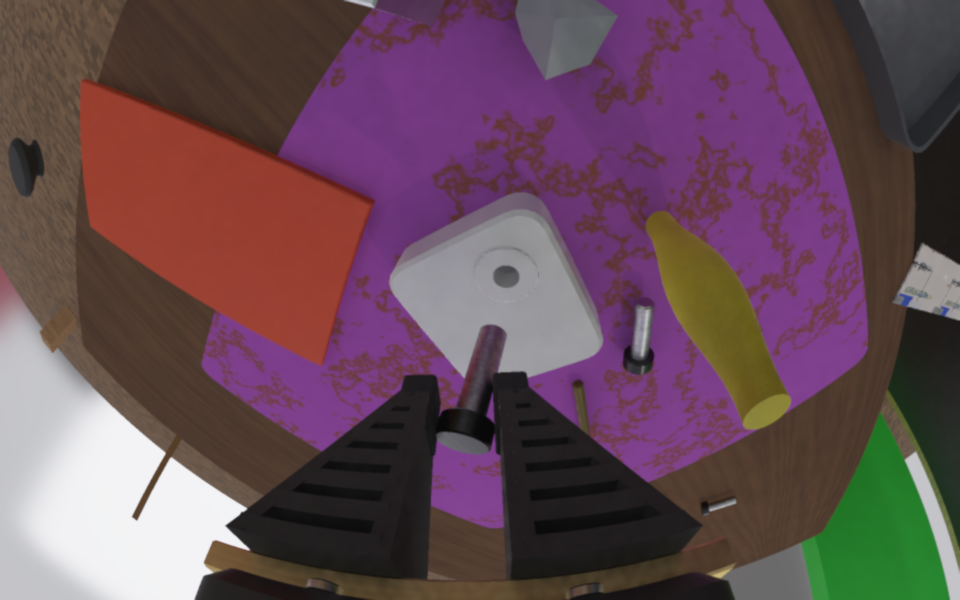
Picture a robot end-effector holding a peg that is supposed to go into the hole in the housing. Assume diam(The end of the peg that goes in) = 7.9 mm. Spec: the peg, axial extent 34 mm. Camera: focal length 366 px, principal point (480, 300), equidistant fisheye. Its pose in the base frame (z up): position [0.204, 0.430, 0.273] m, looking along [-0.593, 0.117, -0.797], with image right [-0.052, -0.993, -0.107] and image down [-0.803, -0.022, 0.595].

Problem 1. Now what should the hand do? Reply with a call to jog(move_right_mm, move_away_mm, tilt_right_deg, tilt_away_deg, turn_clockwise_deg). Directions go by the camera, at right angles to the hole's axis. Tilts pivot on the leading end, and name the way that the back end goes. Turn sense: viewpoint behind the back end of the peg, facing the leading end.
jog(2.0, -4.6, 7, -11, 0)

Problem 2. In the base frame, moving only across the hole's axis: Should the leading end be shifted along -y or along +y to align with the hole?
-y

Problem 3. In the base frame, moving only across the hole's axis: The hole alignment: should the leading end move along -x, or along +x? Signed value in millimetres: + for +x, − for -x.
+4.4

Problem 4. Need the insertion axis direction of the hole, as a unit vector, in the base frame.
[0.00, 0.00, -1.00]

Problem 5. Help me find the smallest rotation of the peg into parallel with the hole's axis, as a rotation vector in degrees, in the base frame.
[8, 10, 0]

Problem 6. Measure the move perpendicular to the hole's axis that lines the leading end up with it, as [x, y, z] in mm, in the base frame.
[4.4, -2.4, 0.0]
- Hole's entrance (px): (506, 276)
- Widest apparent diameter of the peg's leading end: 22 px
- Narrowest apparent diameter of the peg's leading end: 13 px
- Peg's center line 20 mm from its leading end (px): (476, 392)
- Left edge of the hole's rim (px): (492, 275)
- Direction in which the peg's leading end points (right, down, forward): [0.24, -0.72, 0.65]
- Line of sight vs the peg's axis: 53°

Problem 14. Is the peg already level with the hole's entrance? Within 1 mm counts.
No
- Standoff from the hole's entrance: 21.5 mm
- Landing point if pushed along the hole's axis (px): (498, 287)
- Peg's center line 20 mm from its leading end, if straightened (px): (487, 385)
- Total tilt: 13°
